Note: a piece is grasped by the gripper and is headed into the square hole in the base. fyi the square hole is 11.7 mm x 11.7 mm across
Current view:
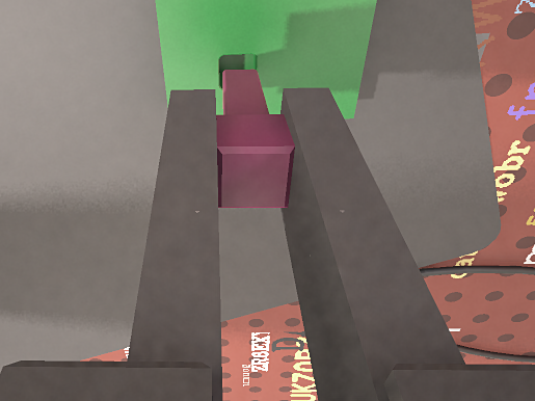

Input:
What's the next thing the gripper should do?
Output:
Tilt the piece's back end 5 degrees to the far side, pivoting on its tip. Move the piece 0.8 mm to the near side. Then guide it straight in.
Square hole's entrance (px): [238, 72]
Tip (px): [239, 86]
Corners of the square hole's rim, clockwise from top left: [218, 55], [257, 53], [256, 88], [220, 90]
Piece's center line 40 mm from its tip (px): [250, 155]
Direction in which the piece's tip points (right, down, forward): [0.03, -0.51, 0.86]
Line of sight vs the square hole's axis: 24 degrees
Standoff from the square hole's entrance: 7.7 mm
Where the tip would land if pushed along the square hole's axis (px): [238, 75]
